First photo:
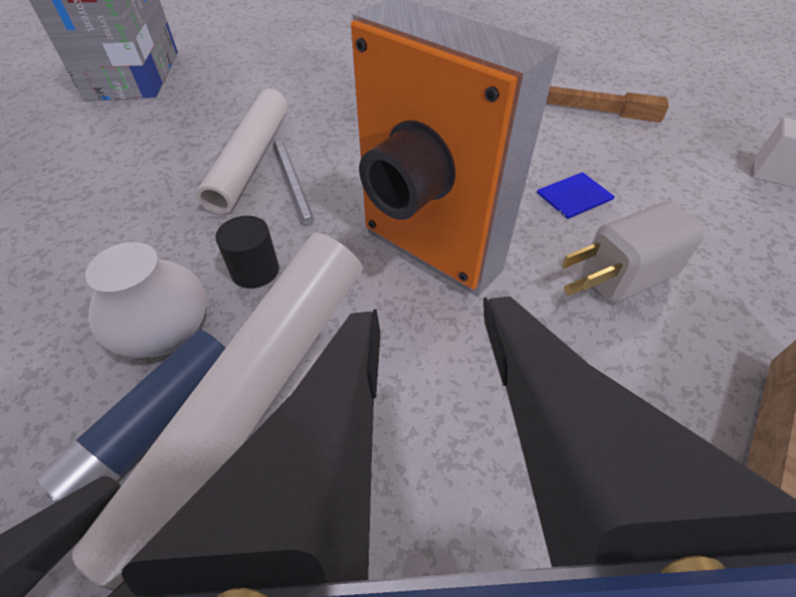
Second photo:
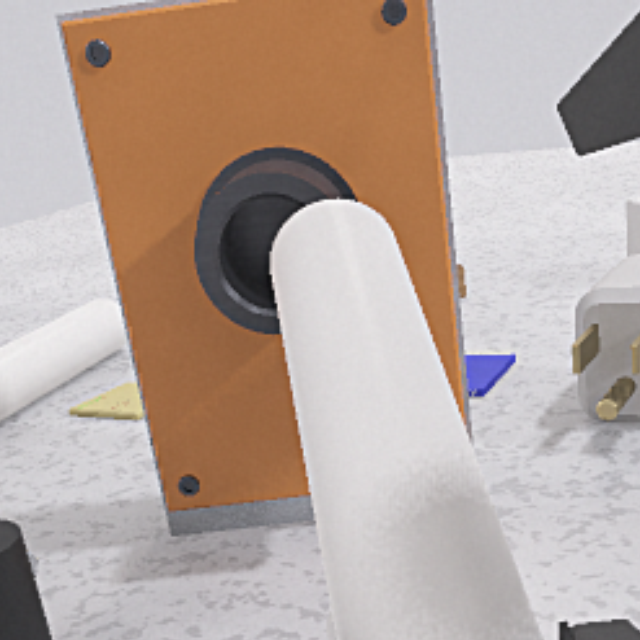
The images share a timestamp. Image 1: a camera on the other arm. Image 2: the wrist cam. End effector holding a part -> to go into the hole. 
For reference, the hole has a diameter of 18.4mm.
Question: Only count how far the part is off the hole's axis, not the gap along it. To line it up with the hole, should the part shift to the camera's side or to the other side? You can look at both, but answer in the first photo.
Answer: the other side

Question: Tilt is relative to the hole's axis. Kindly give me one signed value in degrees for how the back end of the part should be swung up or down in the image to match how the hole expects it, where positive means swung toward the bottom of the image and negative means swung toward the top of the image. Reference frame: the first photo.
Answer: -15.1°

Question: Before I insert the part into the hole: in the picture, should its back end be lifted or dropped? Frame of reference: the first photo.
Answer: Lifted

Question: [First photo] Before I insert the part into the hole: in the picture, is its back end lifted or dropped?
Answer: Dropped

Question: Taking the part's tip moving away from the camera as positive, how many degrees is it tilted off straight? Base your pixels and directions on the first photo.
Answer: -8.0°

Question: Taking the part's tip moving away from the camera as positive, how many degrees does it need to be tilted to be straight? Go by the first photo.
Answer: 8.0°

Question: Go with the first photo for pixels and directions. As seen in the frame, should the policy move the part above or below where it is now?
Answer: Above
